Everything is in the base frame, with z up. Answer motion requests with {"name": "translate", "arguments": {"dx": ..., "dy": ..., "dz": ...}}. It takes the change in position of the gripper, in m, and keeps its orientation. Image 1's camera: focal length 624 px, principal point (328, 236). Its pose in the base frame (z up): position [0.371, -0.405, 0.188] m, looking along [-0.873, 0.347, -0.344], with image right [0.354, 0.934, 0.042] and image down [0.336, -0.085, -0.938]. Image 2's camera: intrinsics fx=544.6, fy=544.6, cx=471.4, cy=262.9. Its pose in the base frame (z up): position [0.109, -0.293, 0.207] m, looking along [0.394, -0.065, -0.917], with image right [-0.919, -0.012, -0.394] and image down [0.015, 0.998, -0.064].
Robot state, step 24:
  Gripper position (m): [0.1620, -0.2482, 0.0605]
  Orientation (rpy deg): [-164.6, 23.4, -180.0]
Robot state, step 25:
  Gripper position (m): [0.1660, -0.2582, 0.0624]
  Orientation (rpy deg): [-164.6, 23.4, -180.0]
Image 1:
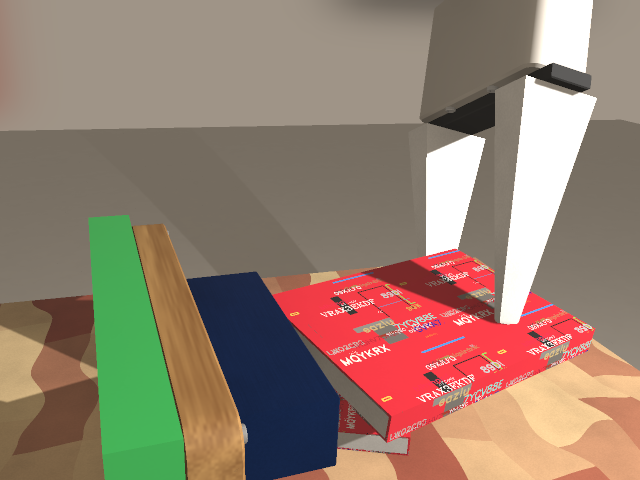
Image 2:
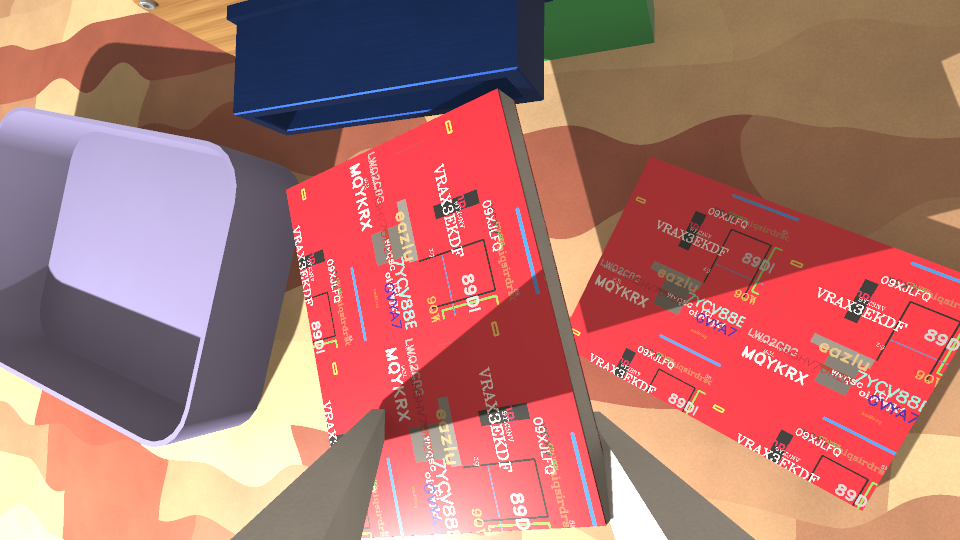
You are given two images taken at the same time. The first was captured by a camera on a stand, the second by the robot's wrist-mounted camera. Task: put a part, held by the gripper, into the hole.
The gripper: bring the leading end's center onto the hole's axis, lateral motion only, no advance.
{"name": "translate", "arguments": {"dx": 0.0001, "dy": 0.0000, "dz": 0.0055}}

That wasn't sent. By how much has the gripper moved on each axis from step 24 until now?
[0.0040, -0.0100, 0.0019]
